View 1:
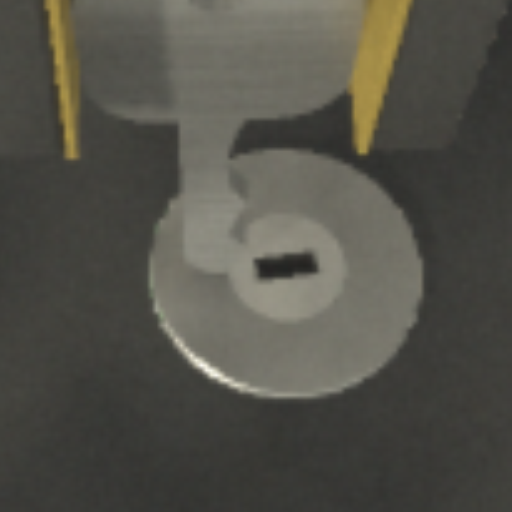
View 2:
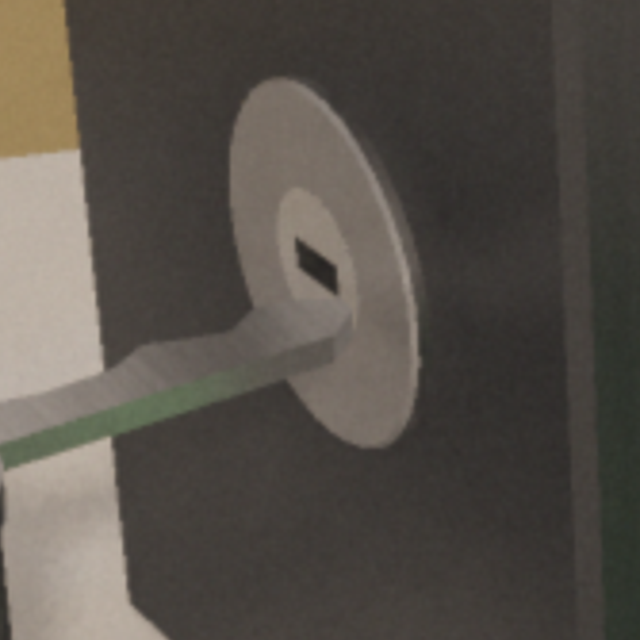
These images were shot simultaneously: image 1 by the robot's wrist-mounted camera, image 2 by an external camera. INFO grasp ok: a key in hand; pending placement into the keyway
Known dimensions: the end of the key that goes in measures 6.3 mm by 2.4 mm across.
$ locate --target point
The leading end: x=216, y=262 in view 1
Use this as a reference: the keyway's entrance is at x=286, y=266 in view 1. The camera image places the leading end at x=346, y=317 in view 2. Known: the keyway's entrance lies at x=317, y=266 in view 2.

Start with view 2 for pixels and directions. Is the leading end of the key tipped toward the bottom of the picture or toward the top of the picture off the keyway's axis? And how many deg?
up, 1.2°
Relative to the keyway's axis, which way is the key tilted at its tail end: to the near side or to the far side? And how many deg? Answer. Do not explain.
near side, 2.5°
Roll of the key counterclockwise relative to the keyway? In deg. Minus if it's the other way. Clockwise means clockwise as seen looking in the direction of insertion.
-7.5
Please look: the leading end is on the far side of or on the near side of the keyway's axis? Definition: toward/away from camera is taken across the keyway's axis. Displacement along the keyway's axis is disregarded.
near side
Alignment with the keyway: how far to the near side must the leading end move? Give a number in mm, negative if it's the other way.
-6.1
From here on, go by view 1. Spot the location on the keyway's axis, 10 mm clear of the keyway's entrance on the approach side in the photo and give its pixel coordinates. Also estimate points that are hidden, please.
x=296, y=223
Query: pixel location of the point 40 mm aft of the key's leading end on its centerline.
x=216, y=34
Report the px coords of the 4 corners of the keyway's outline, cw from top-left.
x=253, y=258, x=314, y=250, x=319, y=273, x=257, y=282
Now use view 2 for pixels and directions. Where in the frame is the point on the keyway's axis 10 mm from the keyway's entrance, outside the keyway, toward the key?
x=198, y=301
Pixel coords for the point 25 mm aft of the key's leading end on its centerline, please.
x=41, y=415
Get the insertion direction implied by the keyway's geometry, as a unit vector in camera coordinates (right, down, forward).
[0.81, -0.29, 0.51]
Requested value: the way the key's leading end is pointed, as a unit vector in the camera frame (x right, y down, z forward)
[0.78, -0.30, 0.55]
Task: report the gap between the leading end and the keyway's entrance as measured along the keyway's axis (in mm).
1.7 mm
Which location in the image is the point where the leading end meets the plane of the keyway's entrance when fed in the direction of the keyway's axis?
x=366, y=311
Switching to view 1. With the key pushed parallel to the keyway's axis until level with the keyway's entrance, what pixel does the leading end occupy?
x=215, y=269
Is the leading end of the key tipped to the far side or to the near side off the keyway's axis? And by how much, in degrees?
far side, 1.0°
